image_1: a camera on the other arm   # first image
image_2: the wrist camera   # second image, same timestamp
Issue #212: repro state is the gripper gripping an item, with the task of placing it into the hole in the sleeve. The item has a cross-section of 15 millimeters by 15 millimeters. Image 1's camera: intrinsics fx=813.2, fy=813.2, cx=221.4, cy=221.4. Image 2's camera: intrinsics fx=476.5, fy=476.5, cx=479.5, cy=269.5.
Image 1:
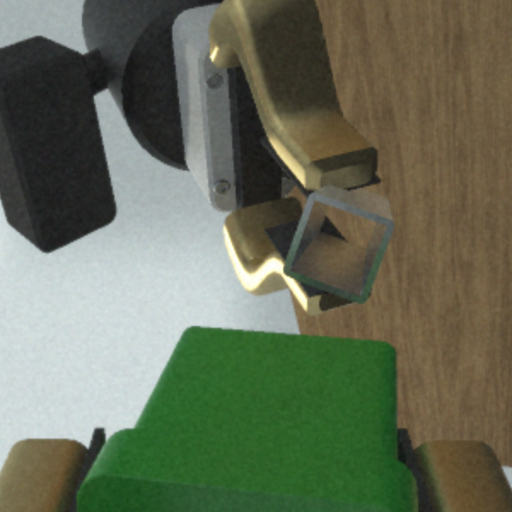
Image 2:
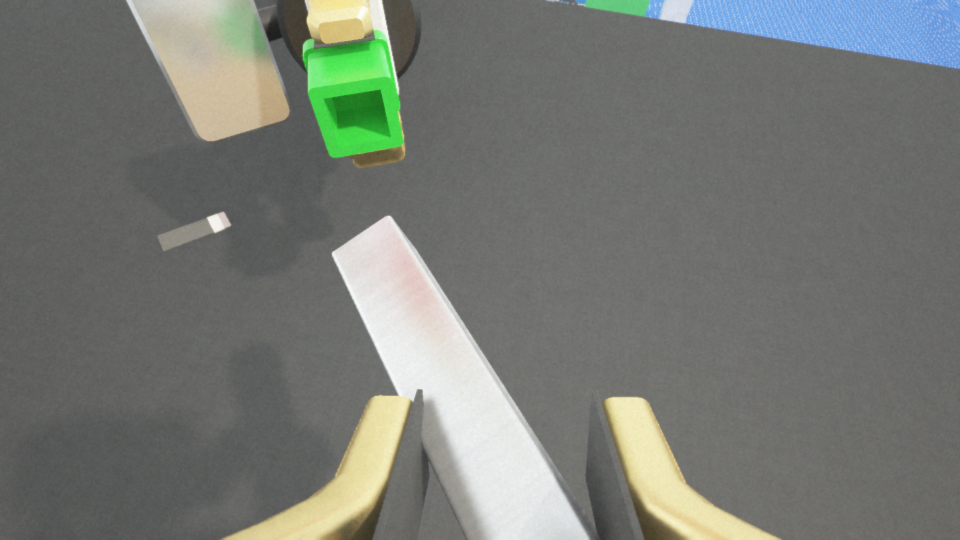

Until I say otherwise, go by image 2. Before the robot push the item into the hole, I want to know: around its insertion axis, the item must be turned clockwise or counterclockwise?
Clockwise

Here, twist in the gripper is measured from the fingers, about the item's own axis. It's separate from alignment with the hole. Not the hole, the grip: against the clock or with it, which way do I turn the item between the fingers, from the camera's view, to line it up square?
with

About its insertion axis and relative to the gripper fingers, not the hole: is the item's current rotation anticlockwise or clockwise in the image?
anticlockwise

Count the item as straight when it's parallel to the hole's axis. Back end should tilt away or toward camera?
away

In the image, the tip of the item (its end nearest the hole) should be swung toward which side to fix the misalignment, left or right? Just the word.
right

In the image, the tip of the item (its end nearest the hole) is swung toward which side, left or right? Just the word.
left

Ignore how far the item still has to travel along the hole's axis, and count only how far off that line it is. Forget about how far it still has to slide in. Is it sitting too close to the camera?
No

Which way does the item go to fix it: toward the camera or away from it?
Toward the camera, 2.3 mm.

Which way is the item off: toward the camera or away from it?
Away from the camera, 2.3 mm.
